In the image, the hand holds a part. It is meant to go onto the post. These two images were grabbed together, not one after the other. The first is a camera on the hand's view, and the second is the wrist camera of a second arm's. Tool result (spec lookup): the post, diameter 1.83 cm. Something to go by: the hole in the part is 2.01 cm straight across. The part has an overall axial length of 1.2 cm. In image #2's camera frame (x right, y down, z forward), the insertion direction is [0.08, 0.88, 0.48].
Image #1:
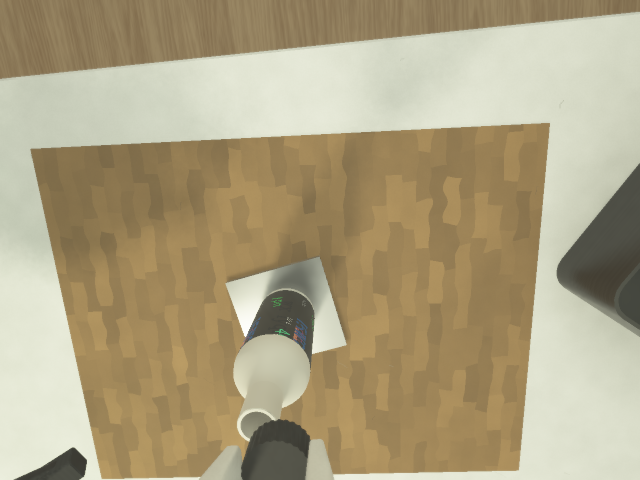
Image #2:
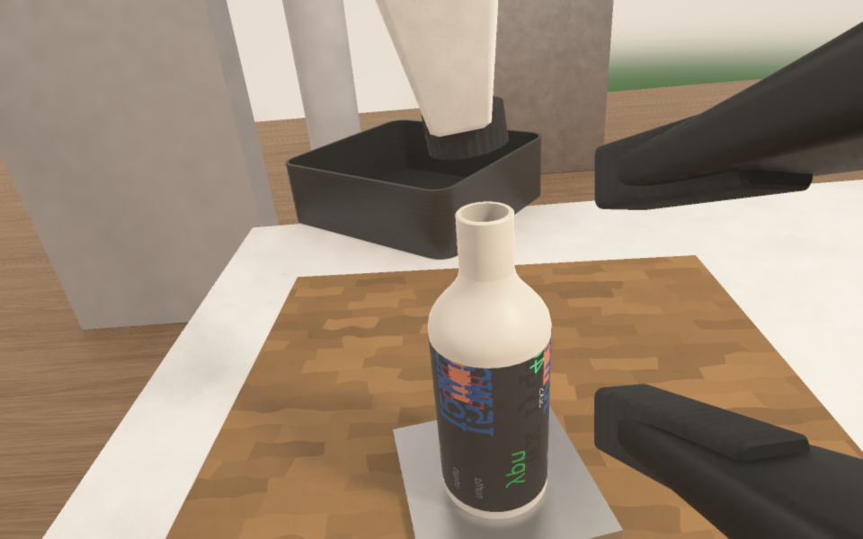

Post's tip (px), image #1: (257, 426)
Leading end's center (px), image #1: (280, 450)
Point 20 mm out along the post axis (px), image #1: (247, 464)
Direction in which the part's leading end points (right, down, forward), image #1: [0.02, -0.10, 0.99]
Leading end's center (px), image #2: (468, 146)
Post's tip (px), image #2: (484, 212)
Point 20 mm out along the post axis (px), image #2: (482, 149)
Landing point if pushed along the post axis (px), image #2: (470, 197)
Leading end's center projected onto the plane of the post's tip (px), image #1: (286, 418)

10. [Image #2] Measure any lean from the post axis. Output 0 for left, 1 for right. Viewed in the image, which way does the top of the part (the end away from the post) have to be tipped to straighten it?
1

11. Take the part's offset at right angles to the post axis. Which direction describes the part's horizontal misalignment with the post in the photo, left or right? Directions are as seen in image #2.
Left

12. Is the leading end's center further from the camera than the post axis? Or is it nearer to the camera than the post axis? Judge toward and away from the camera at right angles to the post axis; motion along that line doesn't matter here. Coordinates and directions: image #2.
Further
